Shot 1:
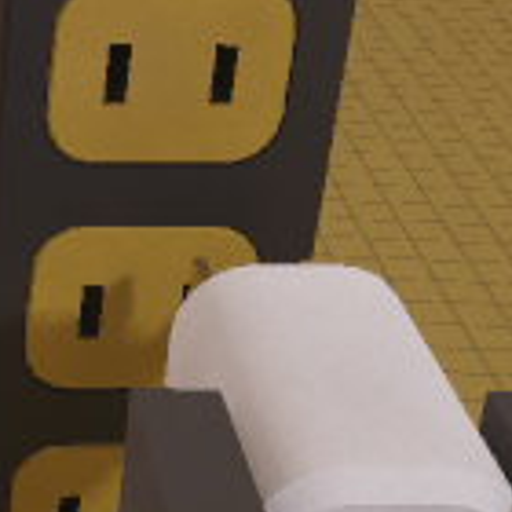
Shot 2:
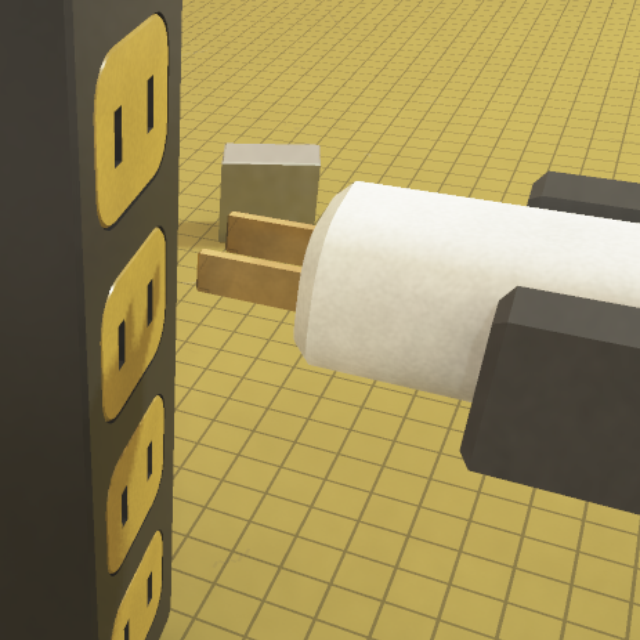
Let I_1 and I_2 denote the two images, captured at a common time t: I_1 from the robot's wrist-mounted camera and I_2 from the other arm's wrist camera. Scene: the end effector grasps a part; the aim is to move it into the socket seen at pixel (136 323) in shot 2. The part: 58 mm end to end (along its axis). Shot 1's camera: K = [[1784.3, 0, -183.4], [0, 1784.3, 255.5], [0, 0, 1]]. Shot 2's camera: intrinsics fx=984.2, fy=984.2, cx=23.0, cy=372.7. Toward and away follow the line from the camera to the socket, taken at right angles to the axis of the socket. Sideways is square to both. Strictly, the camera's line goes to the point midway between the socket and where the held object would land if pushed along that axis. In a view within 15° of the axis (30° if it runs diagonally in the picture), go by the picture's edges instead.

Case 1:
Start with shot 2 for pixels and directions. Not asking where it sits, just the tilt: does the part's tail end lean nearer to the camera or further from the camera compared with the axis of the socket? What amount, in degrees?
nearer, 2.8 degrees

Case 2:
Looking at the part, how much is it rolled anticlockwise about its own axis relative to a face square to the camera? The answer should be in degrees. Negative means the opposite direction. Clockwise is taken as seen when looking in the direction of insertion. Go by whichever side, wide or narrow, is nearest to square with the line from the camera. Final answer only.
29.9

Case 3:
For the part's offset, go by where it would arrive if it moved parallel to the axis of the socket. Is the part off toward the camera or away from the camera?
away from the camera

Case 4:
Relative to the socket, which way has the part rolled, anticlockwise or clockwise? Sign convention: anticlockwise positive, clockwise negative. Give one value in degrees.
1.4

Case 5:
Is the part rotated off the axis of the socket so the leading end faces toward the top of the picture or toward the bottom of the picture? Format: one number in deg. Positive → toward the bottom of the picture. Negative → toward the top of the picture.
-3.1
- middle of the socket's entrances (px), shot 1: [141, 311]
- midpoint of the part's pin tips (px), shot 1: [249, 280]
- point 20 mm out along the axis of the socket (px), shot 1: [181, 392]
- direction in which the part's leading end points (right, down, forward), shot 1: [0.00, -0.46, 0.89]
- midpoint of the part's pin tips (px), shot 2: [213, 249]
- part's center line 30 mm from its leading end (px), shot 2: [423, 290]
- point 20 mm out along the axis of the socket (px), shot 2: [270, 345]
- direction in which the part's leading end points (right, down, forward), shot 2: [-0.88, -0.24, 0.42]
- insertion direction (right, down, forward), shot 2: [-0.91, -0.18, 0.38]
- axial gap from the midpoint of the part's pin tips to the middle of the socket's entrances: 8.6 mm
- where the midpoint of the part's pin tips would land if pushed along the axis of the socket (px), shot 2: [158, 242]
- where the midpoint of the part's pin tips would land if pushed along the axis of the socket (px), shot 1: [229, 249]
